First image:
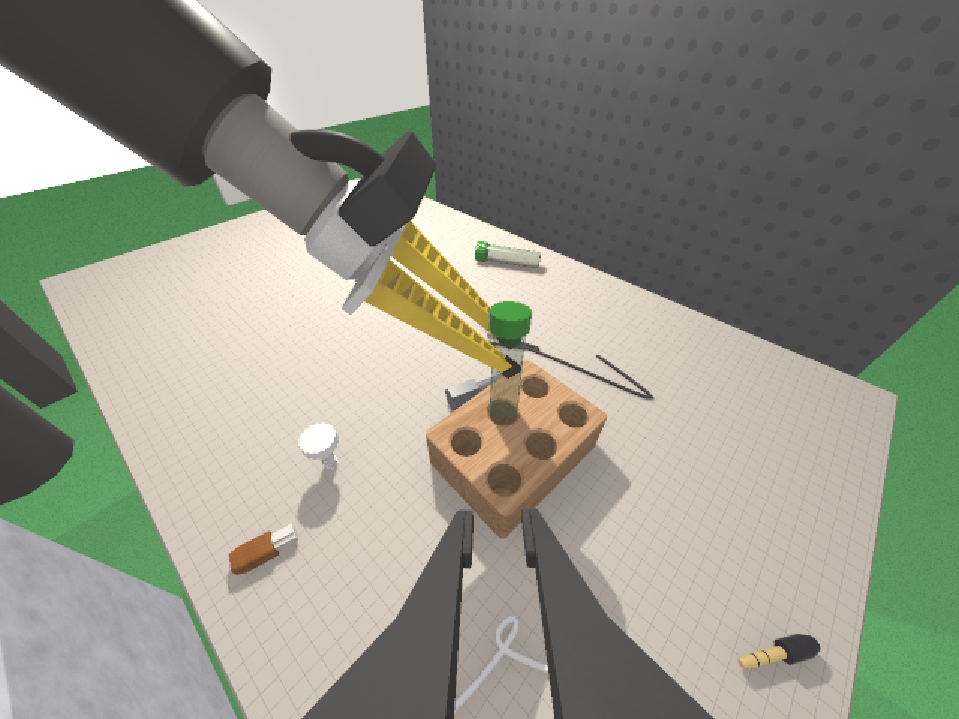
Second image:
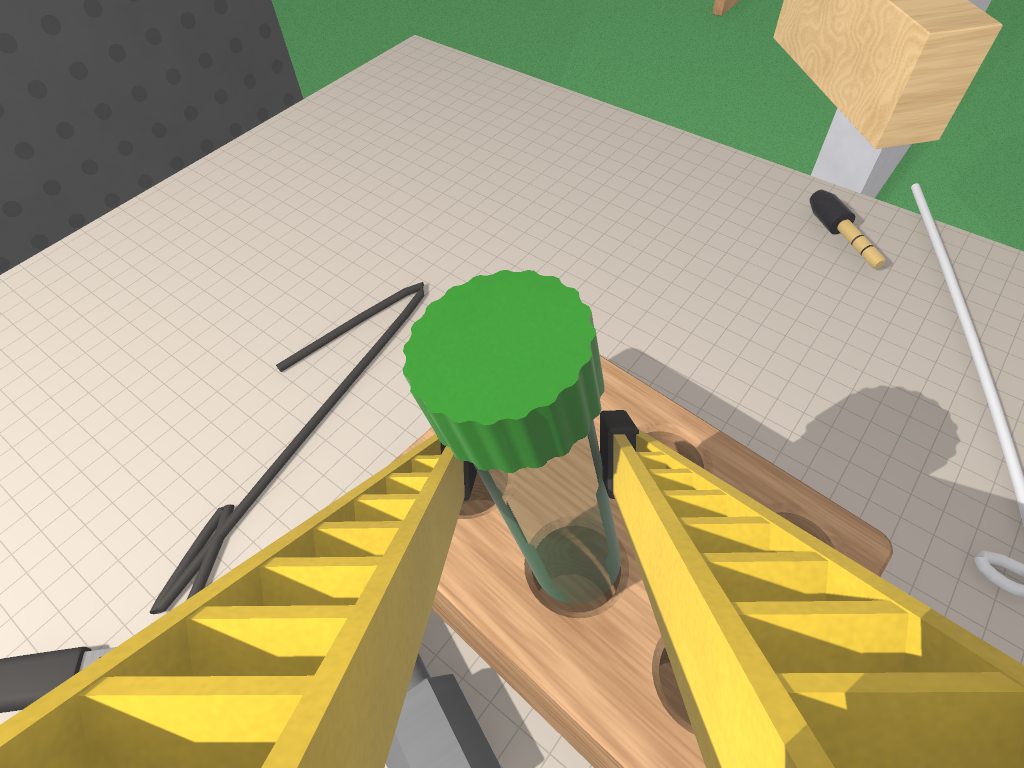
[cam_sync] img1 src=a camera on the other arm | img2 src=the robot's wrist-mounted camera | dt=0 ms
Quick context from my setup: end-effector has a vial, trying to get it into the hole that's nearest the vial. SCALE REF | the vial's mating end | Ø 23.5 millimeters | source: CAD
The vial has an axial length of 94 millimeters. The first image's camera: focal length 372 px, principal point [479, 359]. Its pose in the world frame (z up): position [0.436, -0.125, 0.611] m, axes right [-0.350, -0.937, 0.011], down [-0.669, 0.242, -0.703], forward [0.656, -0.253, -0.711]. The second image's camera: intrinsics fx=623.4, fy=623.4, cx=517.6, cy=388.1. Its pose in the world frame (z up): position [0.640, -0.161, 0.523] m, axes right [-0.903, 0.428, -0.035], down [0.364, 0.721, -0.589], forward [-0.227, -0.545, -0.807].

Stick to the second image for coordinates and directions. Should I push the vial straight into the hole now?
No. Swing the vial's rear end 9° right and 2° away from the camera, pivoting on its tip. Then push it straight in.
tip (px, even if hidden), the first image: [503, 410]
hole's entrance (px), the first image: [503, 412]
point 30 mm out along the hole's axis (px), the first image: [505, 389]
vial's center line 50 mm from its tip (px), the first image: [507, 361]
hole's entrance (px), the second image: [576, 564]
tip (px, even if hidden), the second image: [576, 560]
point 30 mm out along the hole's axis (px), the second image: [581, 518]
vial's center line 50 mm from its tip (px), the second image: [545, 475]
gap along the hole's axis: 2.8 mm
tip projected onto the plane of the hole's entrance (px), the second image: [576, 564]
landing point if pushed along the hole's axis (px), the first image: [503, 412]

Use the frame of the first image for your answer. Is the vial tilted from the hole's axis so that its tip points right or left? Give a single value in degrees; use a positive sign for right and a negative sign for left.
1
